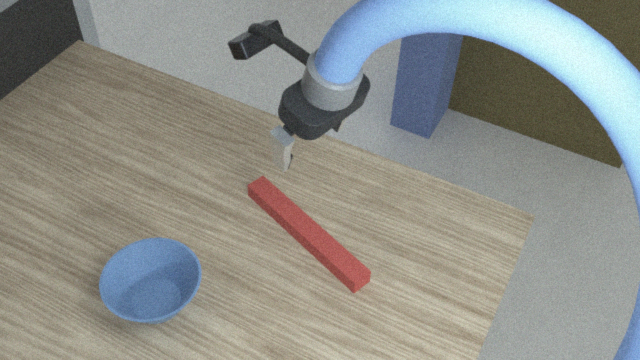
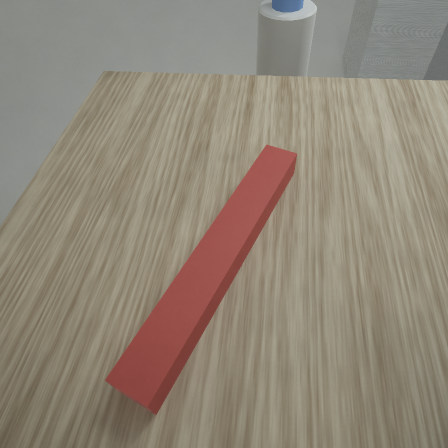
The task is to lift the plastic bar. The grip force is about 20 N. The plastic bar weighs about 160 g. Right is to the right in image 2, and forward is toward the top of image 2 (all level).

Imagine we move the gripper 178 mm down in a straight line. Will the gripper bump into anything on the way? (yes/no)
no
